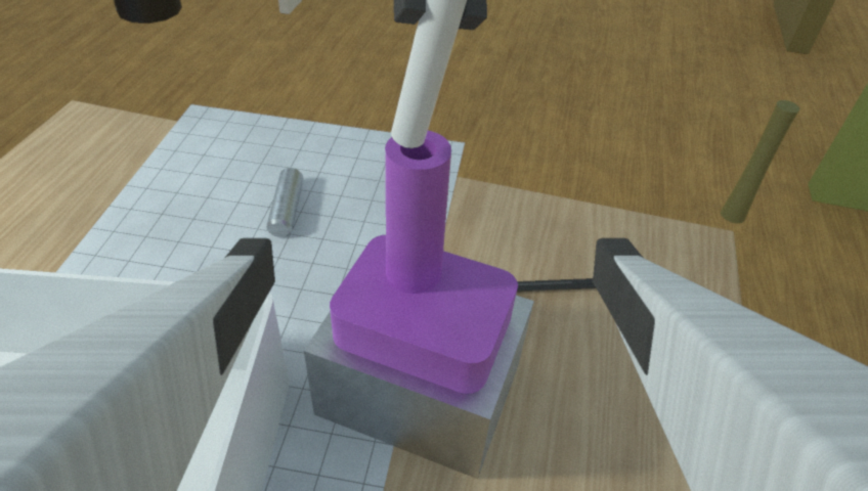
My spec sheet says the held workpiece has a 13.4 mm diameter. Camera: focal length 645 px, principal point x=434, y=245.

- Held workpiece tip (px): x=407, y=139
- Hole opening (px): x=418, y=148
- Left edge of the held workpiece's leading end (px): x=394, y=136
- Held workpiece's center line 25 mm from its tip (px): x=421, y=87
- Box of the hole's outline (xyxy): [400, 137, 436, 159]
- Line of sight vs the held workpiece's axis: 51°
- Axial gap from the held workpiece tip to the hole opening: 7.9 mm
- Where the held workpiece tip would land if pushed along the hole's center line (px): x=406, y=155
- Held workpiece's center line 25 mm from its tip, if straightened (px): x=408, y=83

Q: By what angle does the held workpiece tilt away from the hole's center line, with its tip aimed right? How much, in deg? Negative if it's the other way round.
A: -11

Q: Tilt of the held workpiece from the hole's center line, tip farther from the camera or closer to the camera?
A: Farther

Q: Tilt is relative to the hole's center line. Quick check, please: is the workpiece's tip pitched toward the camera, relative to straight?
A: No

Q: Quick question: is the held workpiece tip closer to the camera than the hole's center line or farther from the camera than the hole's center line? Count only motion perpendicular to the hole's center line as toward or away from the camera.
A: Closer

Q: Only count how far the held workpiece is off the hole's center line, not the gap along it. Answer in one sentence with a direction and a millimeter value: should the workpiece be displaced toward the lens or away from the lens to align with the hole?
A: It should be displaced 4.6 mm away from the lens.
